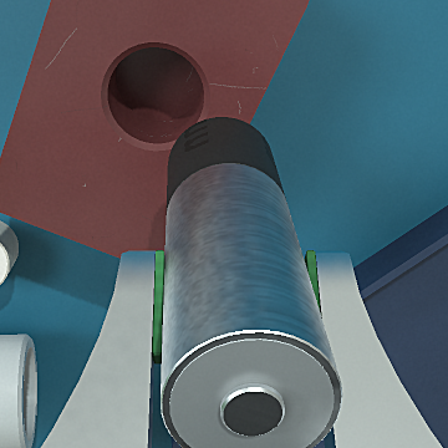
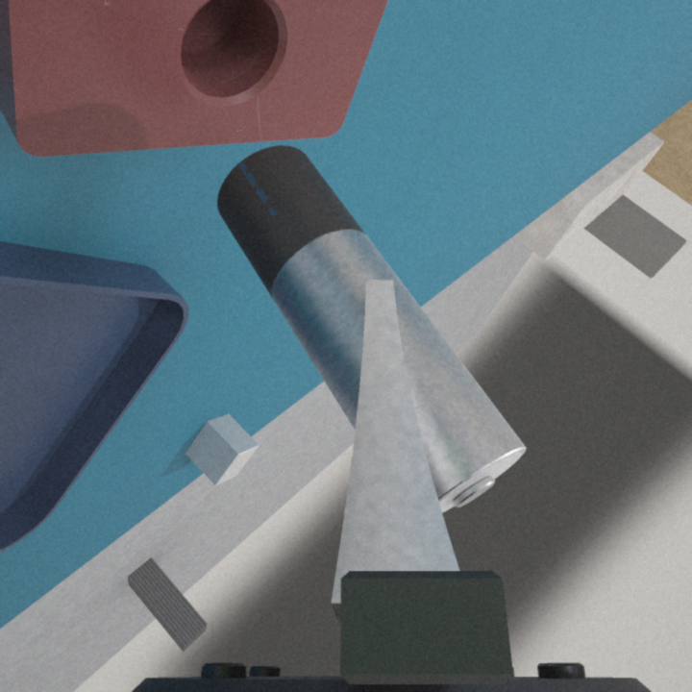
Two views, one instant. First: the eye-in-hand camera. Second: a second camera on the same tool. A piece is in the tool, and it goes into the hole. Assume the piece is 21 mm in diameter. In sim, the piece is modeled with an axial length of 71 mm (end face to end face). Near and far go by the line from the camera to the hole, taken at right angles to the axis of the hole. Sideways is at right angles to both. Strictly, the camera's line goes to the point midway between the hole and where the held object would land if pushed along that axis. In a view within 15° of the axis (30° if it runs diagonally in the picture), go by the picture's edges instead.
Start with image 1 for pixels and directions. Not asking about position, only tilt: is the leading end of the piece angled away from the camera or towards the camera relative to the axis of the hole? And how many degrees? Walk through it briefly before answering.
Leading end at (220, 167)
50 mm back along its center line: (239, 308)
If it were straight, that would be at (230, 296)
The difference has a component of 11.5 px away from the camera
At about 6.22 px/mm, that's 11.5 / 6.22 = 1.8 mm
Its back end leans asin(1.8 / 50) = 2° that way, so its leading end points towards the camera
So: 2 degrees towards

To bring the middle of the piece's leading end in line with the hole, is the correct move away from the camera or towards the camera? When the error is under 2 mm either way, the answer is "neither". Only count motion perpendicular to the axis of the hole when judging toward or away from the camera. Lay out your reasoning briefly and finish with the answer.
Image 1: leading end at (220, 167), hole at (155, 98)
Image 2: leading end at (264, 187), hole at (234, 51)
Let g be the gap along the axis, d the offset away from image 1's camera, and s the offset to the right in image 1
s ≈ 14.3 mm
In image 1 it looks 10.3 mm out along the axis: 0.27 g + 0.95 d - 0.16 s = 10.3
In image 2 it looks 21.2 mm out along the axis: 0.65 g - 0.38 d + 0.66 s = 21.2
Solving: g = 22.2 mm, d = 7.0 mm
So: towards

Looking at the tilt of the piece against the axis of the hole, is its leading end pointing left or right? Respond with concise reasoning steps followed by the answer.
Leading end at (220, 167)
50 mm back along its center line: (239, 308)
If it were straight, that would be at (230, 296)
The difference has a component of 10.0 px right
At about 7.24 px/mm, that's 10.0 / 7.24 = 1.4 mm
Its back end leans asin(1.4 / 50) = 2° that way, so its leading end points left
So: left
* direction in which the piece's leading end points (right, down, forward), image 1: [-0.03, -0.52, 0.85]
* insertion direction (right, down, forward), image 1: [0.00, -0.49, 0.87]
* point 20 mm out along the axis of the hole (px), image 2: (285, 110)
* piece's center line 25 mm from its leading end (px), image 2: (327, 278)
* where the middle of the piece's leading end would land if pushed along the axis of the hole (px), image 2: (214, 122)
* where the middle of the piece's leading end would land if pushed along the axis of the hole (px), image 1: (218, 132)
